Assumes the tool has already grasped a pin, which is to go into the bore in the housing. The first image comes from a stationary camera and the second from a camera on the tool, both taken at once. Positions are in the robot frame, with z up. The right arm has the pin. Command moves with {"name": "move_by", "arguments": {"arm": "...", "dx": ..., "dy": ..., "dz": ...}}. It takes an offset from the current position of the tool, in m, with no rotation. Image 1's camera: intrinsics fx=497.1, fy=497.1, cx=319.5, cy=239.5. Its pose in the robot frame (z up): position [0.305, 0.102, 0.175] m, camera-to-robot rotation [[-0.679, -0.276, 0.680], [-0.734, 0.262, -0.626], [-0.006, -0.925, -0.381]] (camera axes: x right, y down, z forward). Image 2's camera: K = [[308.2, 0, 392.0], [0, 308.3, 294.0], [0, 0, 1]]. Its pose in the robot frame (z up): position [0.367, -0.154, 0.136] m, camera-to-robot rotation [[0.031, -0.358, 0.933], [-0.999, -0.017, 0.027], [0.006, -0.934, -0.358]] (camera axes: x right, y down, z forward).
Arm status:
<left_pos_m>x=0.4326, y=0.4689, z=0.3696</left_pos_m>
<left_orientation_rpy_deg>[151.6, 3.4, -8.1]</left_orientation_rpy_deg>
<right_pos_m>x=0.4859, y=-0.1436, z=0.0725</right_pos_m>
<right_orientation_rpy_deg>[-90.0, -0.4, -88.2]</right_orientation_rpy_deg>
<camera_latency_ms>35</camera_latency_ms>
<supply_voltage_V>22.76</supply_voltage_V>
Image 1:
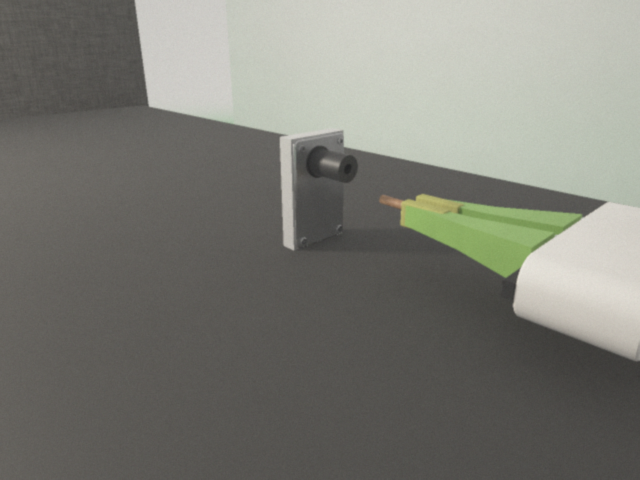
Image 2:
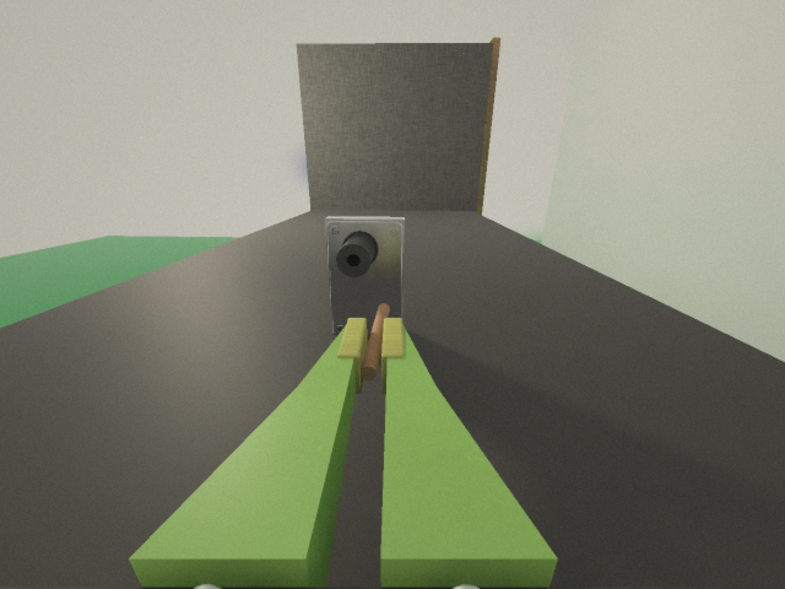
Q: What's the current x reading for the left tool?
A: 0.4326 m
